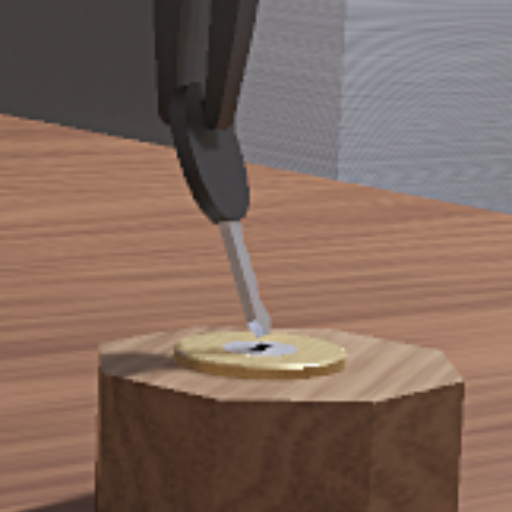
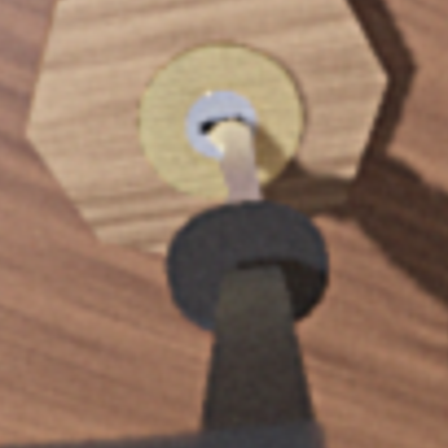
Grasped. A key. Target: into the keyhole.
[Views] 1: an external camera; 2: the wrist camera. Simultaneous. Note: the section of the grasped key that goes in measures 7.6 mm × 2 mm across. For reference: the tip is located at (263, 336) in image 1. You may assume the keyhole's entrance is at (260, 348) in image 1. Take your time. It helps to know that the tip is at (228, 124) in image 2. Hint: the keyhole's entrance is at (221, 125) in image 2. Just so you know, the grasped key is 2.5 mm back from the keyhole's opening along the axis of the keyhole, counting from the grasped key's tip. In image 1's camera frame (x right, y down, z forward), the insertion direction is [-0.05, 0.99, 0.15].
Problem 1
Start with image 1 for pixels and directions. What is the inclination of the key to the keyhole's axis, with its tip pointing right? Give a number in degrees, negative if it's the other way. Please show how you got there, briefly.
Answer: Tip at (263, 336)
30 mm back along its center line: (217, 178)
If it were straight, that would be at (270, 172)
The difference has a component of 53.0 px left
At about 5.53 px/mm, that's 53.0 / 5.53 = 9.6 mm
Its back end leans asin(9.6 / 30) = 19° that way, so its tip points right
So: 19

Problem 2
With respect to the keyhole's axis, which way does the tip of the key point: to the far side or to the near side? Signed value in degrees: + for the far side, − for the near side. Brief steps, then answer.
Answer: If it were straight, the key would be seen about 79° from end-on
It's seen about 90° from end-on
Its back end leans 90 - 79 = 11° to the far side, so its tip points to the near side
So: -11

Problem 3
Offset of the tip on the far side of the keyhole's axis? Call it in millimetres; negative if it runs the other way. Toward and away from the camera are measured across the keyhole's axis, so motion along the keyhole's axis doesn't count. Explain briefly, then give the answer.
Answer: Image 1: tip at (263, 336), keyhole at (260, 348)
Image 2: tip at (228, 124), keyhole at (221, 125)
Let g be the gap along the axis, d the offset away from image 1's camera, and s the offset to the right in image 1
s ≈ 0.5 mm
In image 1 it looks 2.2 mm out along the axis: 0.98 g + 0.2 d = 2.2
In image 2 it looks 1.3 mm across the axis (right is positive): -1.0 d - 0.08 s = 1.3
Solving: g = 2.5 mm, d = -1.3 mm
So: -1.3

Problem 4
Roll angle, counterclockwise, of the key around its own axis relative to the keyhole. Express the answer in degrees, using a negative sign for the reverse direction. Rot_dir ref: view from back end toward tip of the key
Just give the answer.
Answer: 0

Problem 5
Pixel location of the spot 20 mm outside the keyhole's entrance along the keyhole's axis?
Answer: (264, 240)

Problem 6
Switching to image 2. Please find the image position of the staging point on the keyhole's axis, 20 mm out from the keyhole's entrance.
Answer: (236, 165)

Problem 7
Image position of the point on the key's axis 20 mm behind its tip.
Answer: (238, 201)

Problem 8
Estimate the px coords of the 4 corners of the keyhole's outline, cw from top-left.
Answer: (198, 121), (242, 115), (243, 128), (200, 134)

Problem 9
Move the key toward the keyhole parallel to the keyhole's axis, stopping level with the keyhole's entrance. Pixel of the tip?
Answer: (226, 119)

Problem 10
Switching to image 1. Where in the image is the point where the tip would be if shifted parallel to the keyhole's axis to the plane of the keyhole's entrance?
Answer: (262, 349)
